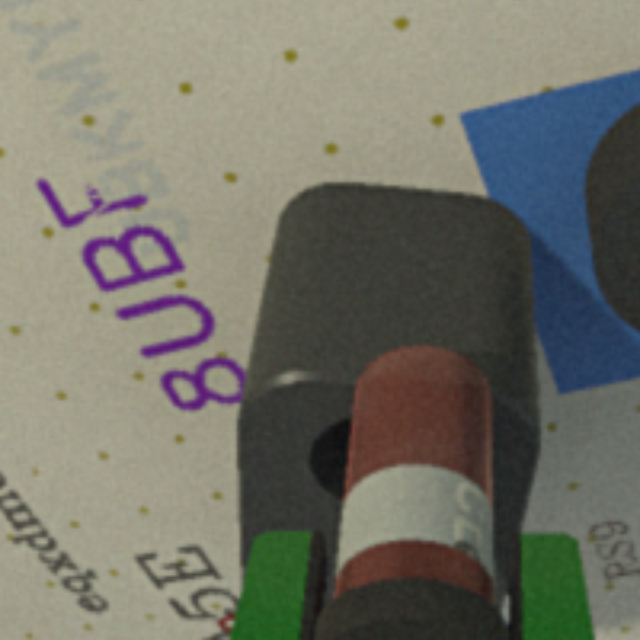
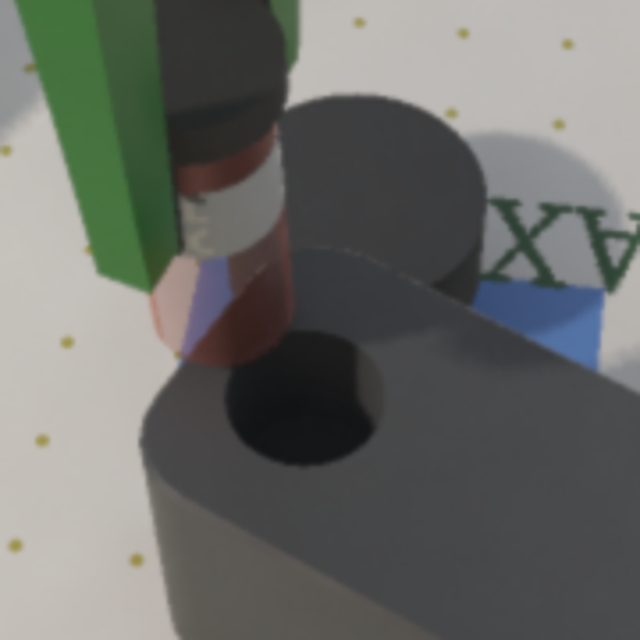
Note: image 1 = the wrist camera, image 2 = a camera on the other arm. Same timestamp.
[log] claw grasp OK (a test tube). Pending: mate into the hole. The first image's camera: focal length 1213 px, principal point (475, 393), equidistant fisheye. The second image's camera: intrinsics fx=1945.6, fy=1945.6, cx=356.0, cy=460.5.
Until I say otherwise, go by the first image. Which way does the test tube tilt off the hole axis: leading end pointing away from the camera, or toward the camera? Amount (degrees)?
Away, 2 degrees

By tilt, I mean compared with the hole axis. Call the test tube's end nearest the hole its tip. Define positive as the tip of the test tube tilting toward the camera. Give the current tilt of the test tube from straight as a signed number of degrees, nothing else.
-2

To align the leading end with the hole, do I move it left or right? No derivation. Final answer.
Left

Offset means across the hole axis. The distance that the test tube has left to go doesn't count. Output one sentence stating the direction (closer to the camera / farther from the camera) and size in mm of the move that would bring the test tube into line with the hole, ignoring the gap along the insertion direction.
Move it 14.2 mm farther from the camera.

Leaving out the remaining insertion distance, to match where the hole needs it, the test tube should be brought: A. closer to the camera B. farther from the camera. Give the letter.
B
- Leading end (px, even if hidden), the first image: (423, 392)
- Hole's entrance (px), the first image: (378, 463)
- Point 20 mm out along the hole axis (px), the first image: (369, 583)
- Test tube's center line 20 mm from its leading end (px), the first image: (418, 510)
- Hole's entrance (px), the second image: (305, 397)
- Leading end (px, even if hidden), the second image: (223, 311)
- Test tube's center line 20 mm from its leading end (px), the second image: (207, 203)
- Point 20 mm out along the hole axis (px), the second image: (301, 295)
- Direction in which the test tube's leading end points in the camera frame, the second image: [0.03, 0.52, 0.85]
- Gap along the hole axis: 0.4 mm
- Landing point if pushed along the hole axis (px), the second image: (224, 314)
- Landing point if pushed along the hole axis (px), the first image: (423, 389)

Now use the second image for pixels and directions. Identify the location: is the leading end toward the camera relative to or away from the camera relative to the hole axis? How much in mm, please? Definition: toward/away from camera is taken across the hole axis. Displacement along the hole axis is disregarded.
Away, 12.3 mm

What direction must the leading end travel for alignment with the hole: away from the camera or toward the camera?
Toward
